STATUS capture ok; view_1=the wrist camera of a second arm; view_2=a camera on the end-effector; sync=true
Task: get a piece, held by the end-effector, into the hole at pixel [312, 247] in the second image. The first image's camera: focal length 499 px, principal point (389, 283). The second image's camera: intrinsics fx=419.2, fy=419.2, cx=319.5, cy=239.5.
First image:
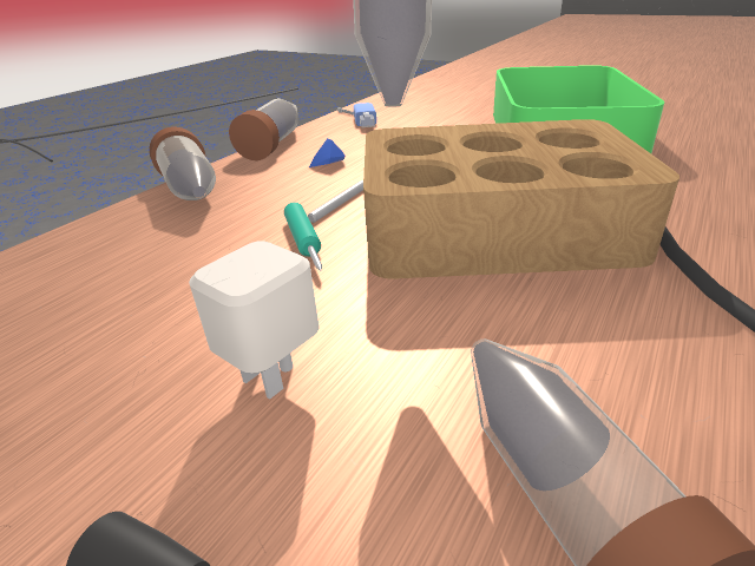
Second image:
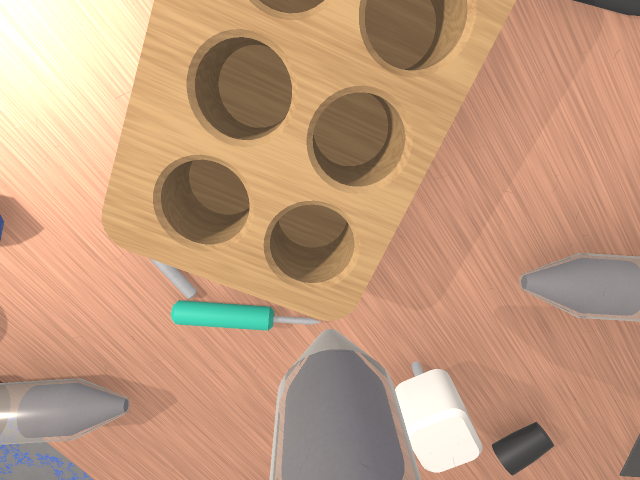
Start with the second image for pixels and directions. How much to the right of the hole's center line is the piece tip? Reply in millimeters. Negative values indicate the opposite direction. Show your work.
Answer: Leading end at (330, 339), hole at (312, 247)
Gap along the axis ≈ 33.2 mm
Pushed straight in, it lands at (327, 286)
Its miss has a component of 14.1 px to the right
Scale that way ≈ 2.74 px/mm
Offset = 14.1 / 2.74 = 5.1 mm
Answer: 5.1
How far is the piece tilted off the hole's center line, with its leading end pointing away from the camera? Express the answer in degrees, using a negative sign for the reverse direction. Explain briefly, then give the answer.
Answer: Leading end at (330, 339)
30 mm back along its center line: (337, 412)
If it were straight, that would be at (334, 415)
The difference has a component of 2.5 px nearer to the camera
At about 3.37 px/mm, that's 2.5 / 3.37 = 0.7 mm
Its tail end leans asin(0.7 / 30) = 1° that way, so its leading end points further from the camera
Answer: 1
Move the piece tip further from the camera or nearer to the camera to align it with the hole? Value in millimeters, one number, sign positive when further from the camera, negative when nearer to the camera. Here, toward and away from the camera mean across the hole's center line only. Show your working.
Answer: The second image: leading end at (330, 339), hole at (312, 247)
The first image: leading end at (393, 104), hole at (422, 172)
Let g be the gap along the axis, d the offset away from the second image's camera, and s the offset to the right in the second image
s ≈ 5.2 mm
In the second image it looks 27.3 mm out along the axis: 0.38 g + 0.92 d - 0.04 s = 27.3
In the first image it looks 26.7 mm out along the axis: 0.93 g - 0.17 d - 0.31 s = 26.7
Solving: g = 33.4 mm, d = 16.1 mm
Answer: -16.1
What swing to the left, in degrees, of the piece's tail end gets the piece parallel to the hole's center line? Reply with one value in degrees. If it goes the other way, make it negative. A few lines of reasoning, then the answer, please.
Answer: Leading end at (330, 339)
30 mm back along its center line: (337, 412)
If it were straight, that would be at (334, 415)
The difference has a component of 3.0 px to the right
At about 4.33 px/mm, that's 3.0 / 4.33 = 0.7 mm
Its tail end leans asin(0.7 / 30) = 1° that way, so its leading end points to the left
Answer: 1
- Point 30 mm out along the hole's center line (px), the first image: (421, 104)
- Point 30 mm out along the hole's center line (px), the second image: (311, 286)
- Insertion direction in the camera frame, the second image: [-0.01, -0.37, 0.93]
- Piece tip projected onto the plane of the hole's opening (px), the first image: (395, 183)
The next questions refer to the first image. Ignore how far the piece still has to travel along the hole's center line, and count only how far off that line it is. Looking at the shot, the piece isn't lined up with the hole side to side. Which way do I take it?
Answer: Right
